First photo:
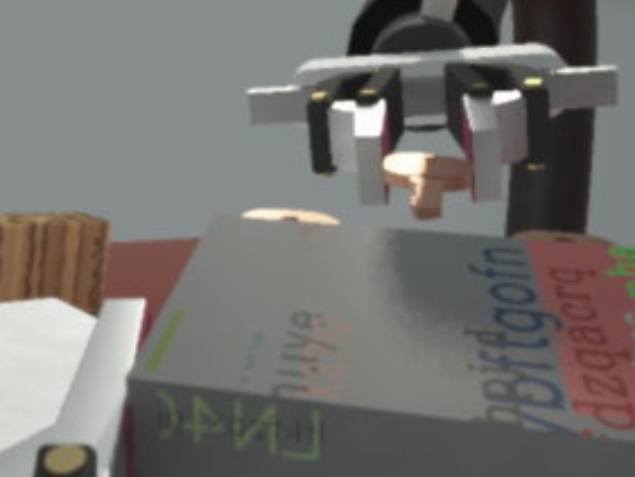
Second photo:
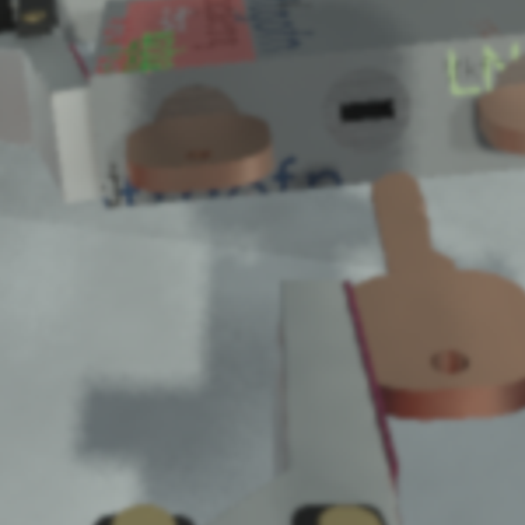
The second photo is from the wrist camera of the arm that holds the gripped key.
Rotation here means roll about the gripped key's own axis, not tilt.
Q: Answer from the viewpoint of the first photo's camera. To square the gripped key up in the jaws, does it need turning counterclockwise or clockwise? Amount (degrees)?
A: 6.1° counterclockwise
